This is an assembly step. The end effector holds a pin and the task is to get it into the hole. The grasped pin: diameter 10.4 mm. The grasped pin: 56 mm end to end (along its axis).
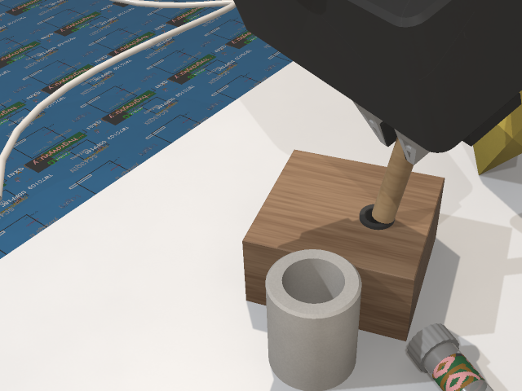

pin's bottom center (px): (383, 216)
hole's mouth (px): (377, 215)
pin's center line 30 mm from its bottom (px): (401, 161)
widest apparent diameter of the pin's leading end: 23 px
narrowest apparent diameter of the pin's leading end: 13 px
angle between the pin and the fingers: 32°
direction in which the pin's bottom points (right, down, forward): [-0.16, 0.79, 0.60]
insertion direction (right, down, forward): [0.04, 0.77, 0.63]
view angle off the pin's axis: 55°
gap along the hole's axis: 1.2 mm
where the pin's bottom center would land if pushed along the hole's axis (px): (382, 218)
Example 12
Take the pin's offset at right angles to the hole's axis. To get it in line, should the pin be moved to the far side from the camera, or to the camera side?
To the far side from the camera, 1.7 mm.
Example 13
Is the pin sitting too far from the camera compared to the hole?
No
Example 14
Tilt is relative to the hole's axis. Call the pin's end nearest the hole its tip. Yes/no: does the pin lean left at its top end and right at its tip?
no
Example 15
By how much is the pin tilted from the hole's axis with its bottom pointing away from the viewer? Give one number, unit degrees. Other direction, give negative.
-4
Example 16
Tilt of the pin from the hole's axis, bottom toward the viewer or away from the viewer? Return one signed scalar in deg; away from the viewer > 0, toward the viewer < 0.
-4
